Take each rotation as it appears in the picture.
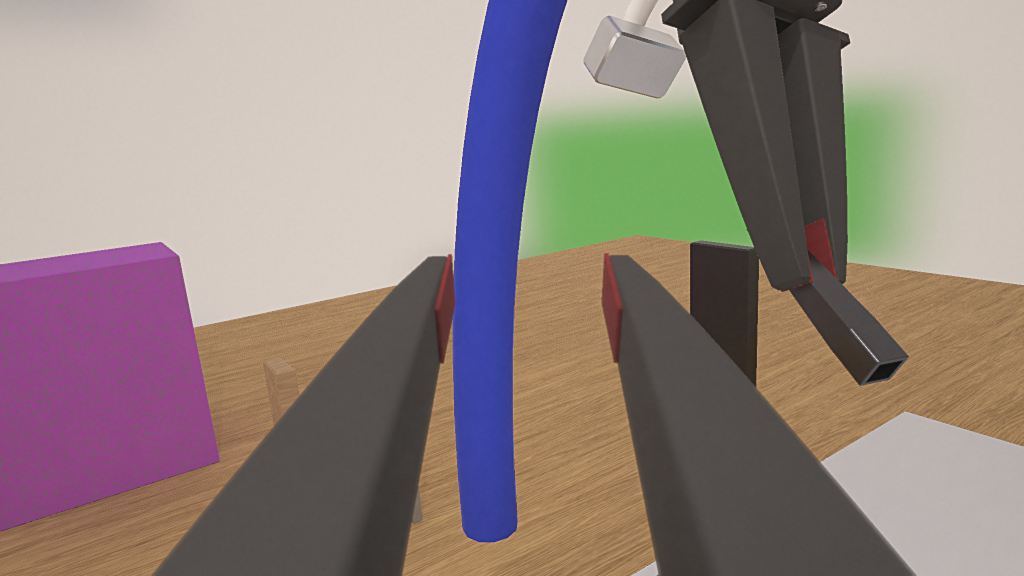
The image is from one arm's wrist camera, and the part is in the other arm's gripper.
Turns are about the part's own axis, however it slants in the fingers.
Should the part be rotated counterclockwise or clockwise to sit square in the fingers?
Clockwise
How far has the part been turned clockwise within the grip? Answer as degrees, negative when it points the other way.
-16
